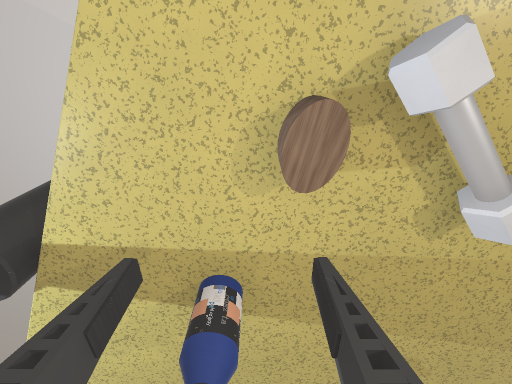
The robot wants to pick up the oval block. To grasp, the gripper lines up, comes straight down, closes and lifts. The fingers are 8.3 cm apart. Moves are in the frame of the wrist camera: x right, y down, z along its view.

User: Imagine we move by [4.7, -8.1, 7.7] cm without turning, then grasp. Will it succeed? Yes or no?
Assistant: Yes

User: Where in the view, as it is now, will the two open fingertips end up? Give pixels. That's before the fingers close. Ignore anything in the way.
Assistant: [245, 136] and [349, 135]

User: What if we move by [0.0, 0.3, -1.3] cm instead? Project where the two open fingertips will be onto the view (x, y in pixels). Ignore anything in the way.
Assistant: [126, 285] and [319, 285]

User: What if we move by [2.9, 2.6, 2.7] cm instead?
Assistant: [211, 299] and [351, 298]

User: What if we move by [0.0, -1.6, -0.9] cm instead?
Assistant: [130, 239] and [317, 238]

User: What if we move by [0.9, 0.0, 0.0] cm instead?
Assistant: [158, 269] and [330, 268]
